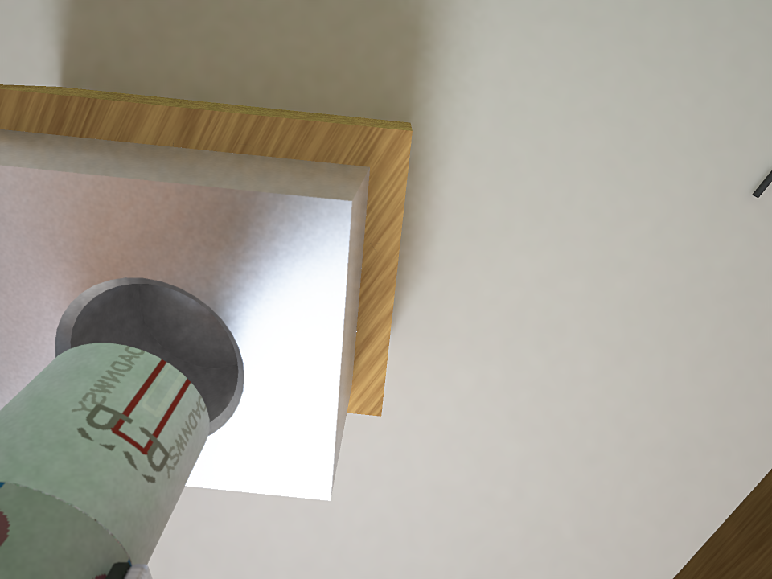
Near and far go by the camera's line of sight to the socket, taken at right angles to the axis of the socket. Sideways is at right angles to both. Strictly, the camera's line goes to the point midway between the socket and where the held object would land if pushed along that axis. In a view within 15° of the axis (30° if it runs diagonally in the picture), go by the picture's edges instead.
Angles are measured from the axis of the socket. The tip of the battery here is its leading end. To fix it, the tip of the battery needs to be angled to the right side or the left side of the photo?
It needs to be angled to the right side.
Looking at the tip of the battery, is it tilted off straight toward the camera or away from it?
Toward
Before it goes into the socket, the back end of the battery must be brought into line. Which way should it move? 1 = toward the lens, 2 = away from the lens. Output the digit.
1
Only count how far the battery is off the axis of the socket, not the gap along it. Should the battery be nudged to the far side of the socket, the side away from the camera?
No
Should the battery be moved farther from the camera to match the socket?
No
